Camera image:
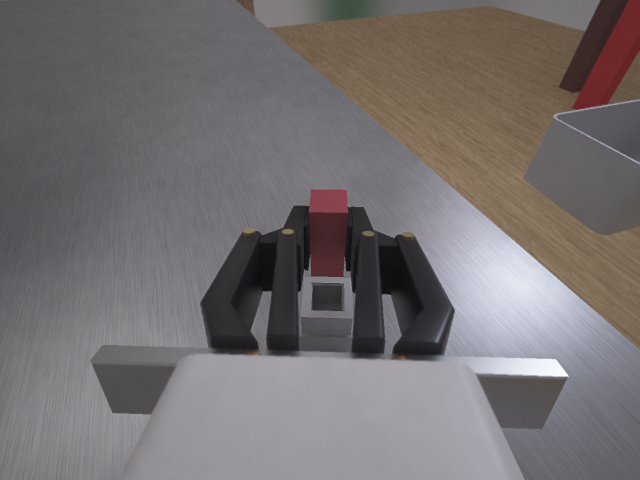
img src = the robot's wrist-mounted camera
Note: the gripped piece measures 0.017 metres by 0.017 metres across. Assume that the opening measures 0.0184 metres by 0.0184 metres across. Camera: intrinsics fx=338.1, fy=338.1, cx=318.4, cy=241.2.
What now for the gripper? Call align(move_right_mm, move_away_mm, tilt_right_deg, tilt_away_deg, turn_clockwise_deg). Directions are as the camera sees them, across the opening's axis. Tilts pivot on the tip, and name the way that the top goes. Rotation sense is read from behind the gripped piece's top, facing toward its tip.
align(0.3, -0.3, 0, 0, 0)
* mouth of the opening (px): [327, 296]
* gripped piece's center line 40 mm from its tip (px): [328, 207]
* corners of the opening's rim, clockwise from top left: [312, 284], [342, 284], [342, 309], [311, 308]
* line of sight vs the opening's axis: 36.1 deg
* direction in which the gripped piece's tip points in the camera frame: [0.01, 0.71, 0.70]
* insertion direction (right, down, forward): [0.00, 0.71, 0.70]
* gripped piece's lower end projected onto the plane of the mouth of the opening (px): [326, 296]
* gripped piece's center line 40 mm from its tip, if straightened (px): [328, 207]
